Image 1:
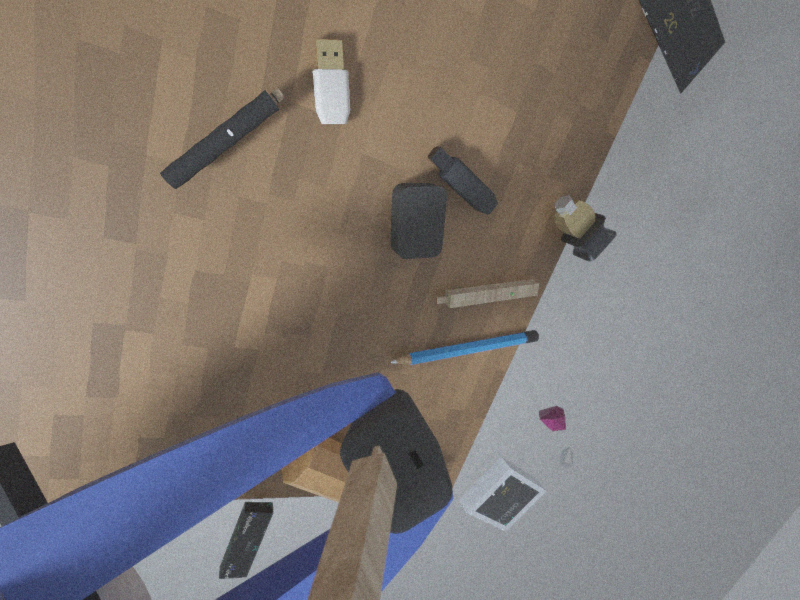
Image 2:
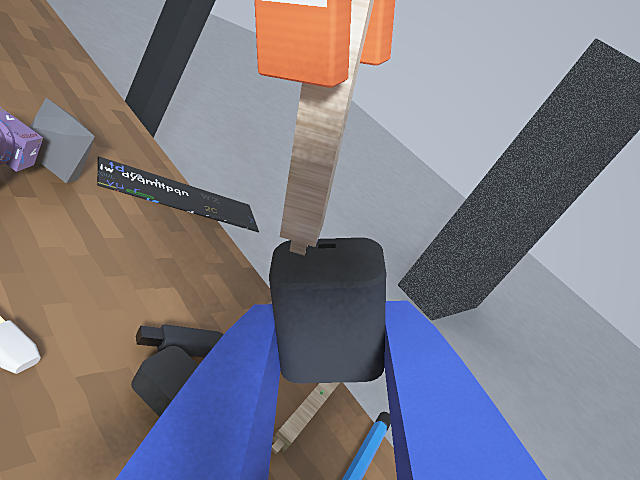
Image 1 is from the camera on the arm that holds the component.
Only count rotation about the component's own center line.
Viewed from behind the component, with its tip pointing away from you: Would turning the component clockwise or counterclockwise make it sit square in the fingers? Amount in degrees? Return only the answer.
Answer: clockwise, 19 degrees
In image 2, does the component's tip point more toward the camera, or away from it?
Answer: away
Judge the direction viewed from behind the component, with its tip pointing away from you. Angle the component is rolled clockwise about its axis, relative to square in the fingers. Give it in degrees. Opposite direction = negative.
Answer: -19
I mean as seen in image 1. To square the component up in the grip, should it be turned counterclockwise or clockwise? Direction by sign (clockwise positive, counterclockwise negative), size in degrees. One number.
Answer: 19
